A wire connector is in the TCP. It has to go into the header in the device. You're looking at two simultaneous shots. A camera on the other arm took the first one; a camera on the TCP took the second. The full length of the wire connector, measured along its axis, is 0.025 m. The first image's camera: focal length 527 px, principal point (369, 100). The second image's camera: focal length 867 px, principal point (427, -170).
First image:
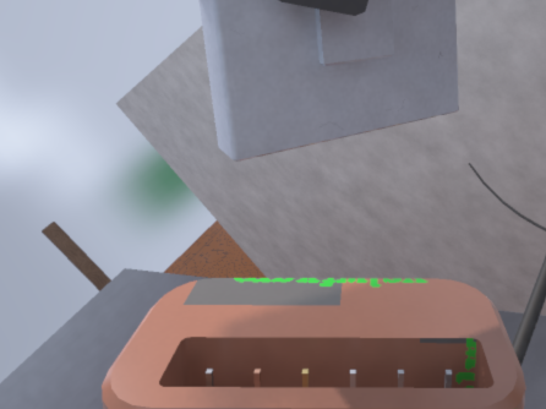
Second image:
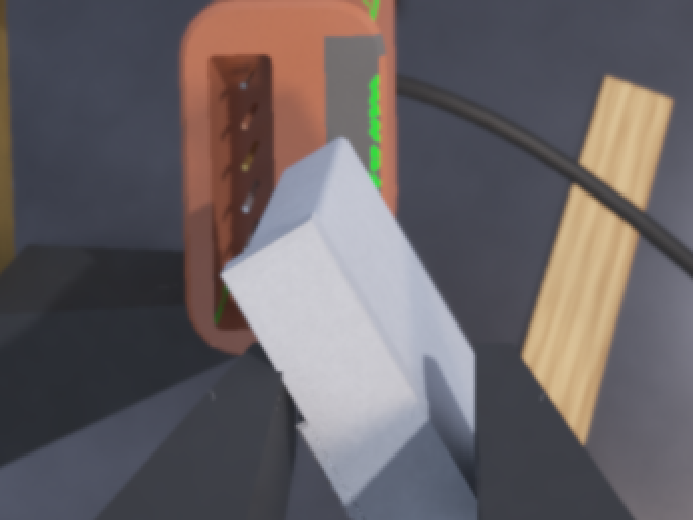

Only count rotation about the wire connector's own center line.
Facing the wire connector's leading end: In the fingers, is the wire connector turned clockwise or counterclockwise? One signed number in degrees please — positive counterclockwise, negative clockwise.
-31

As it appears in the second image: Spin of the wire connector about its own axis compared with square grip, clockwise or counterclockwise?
Counterclockwise

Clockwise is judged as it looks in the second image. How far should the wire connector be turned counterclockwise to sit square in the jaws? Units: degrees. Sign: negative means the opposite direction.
-31
